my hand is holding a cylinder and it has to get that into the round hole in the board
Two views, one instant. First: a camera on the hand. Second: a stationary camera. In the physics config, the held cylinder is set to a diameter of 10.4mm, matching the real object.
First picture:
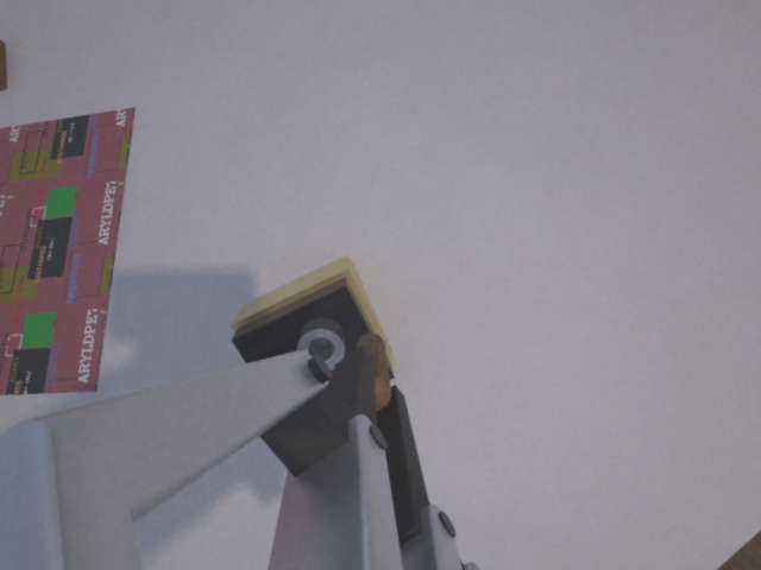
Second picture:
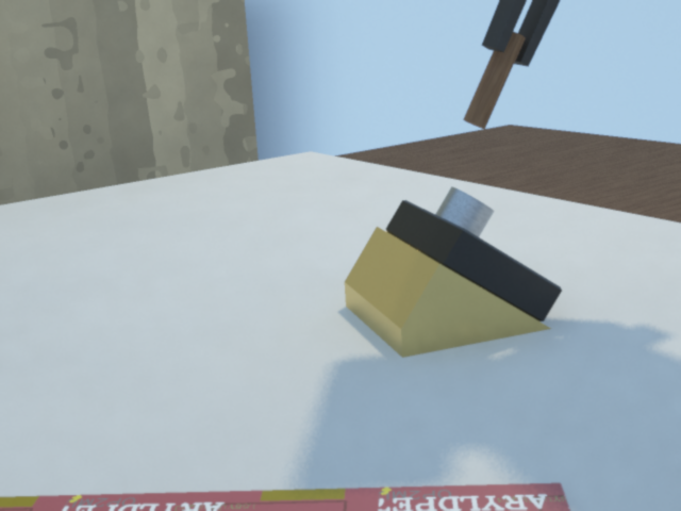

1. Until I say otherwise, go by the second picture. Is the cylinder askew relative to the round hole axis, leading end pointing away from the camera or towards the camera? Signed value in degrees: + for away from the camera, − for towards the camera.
3
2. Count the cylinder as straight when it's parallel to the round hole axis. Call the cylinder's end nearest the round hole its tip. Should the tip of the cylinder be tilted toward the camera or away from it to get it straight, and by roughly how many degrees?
Toward the camera, 3°
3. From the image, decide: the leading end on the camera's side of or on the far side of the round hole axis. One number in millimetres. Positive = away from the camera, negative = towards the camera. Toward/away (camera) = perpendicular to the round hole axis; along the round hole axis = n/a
19.2
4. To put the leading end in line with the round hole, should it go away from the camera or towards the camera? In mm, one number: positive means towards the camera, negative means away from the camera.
19.2
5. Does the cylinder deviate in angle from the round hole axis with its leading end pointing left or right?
Right
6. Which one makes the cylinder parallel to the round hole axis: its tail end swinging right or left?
Right
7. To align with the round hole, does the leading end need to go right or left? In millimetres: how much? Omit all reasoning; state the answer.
15.6 mm right
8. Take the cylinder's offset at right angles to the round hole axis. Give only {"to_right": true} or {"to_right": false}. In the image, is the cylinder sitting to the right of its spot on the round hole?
{"to_right": false}
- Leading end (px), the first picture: (370,346)
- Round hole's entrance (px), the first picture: (320,351)
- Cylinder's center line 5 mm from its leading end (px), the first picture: (371,351)
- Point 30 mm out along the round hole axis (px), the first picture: (317,385)
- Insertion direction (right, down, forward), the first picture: [-0.08, -0.30, 0.95]
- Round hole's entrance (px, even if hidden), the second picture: (472,198)
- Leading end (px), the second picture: (474,124)
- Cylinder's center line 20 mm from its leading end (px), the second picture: (492,81)
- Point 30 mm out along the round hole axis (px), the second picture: (509,136)
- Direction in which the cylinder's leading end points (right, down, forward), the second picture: [-0.39, 0.91, 0.10]
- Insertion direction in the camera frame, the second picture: [-0.50, 0.86, 0.05]
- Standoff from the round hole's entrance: 29.7 mm
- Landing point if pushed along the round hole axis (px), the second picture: (439,183)
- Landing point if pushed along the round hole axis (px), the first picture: (366,318)
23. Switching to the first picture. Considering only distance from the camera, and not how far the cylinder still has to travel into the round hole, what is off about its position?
It is too close to the camera
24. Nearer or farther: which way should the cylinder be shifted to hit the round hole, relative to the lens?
Farther
